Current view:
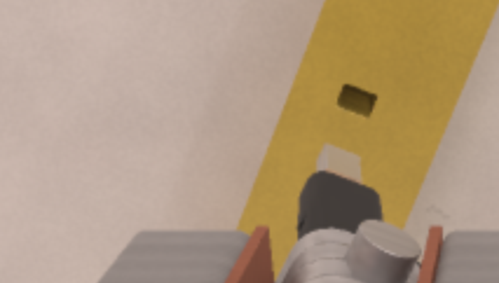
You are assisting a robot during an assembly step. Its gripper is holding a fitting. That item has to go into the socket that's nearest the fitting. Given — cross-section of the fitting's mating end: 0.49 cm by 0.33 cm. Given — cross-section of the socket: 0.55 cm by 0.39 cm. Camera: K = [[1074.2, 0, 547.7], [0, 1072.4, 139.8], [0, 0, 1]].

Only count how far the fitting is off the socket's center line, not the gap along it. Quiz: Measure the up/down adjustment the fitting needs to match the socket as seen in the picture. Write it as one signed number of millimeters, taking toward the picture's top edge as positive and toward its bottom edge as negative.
+2 mm
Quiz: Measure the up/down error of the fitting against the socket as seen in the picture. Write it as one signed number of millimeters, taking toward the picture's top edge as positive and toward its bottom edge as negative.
-2 mm
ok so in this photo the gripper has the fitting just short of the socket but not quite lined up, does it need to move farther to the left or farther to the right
farther to the right
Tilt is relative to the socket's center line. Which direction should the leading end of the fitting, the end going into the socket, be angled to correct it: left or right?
right
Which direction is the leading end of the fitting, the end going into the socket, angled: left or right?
left
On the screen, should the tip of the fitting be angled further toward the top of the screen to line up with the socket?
No
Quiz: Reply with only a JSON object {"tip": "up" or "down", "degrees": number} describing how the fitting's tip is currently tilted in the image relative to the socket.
{"tip": "up", "degrees": 6}
